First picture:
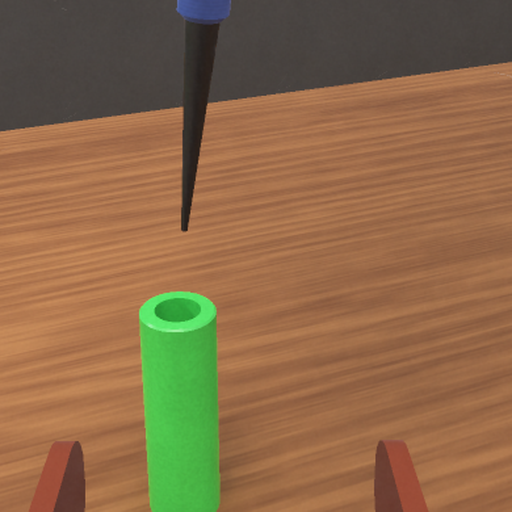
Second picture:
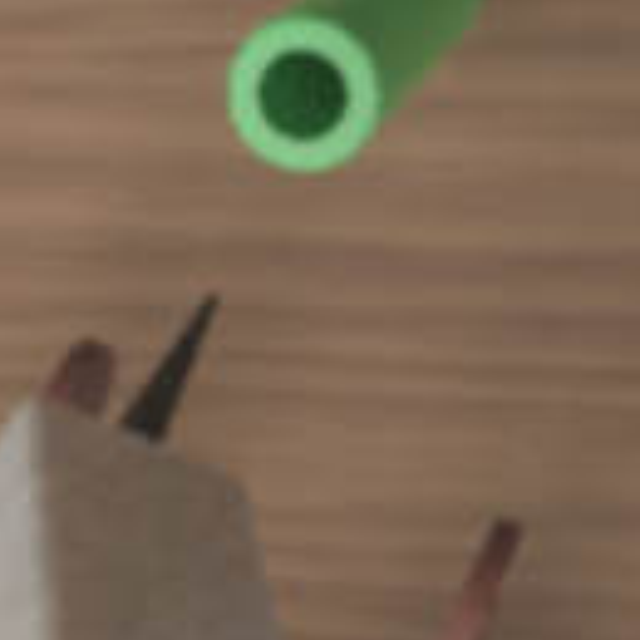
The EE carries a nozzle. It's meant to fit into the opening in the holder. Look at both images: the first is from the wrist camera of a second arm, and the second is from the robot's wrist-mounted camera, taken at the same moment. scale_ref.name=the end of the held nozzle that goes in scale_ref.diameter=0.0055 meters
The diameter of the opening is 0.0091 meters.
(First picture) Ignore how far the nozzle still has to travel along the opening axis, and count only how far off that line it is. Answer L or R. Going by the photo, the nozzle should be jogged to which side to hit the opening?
L
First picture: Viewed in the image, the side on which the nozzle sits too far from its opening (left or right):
Right
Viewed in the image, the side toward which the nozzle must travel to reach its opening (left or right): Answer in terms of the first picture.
Left
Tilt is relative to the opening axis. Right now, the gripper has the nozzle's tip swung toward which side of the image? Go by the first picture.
Left
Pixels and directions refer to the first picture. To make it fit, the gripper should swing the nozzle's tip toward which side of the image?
Right
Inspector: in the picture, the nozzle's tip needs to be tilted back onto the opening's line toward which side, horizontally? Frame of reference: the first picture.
Right
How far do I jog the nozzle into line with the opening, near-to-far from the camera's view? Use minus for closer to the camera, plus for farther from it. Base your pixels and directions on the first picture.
+12 mm
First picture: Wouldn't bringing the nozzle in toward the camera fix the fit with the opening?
No
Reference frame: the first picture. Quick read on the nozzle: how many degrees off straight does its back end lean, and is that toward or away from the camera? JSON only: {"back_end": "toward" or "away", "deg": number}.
{"back_end": "toward", "deg": 4}
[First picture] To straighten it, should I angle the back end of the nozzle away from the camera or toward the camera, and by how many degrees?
Away from the camera, 4 degrees
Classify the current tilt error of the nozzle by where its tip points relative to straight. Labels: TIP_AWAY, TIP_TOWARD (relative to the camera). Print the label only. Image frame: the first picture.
TIP_AWAY
